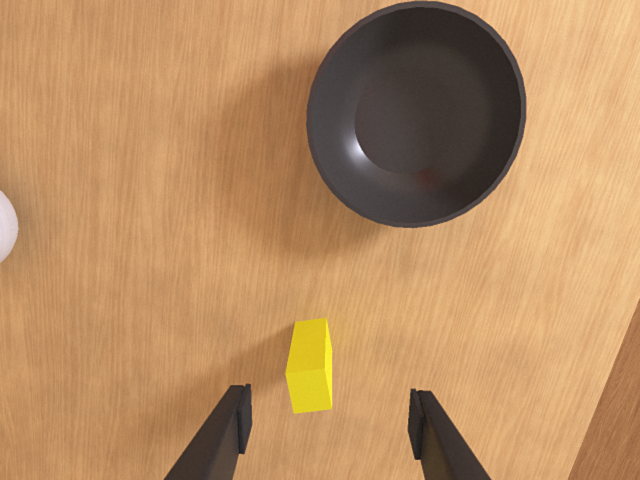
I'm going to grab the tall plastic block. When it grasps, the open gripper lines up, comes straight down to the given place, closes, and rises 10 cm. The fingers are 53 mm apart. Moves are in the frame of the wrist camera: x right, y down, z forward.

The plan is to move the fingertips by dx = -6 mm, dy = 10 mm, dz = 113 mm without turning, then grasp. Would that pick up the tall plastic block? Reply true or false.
true

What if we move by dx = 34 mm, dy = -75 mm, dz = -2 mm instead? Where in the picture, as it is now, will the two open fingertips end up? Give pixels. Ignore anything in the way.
[352, 182] and [512, 184]

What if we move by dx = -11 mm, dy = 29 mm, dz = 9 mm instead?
[224, 474] and [371, 479]

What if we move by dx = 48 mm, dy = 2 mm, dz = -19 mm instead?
[405, 434] and [587, 440]

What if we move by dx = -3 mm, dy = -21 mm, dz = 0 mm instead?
[243, 341] and [400, 345]
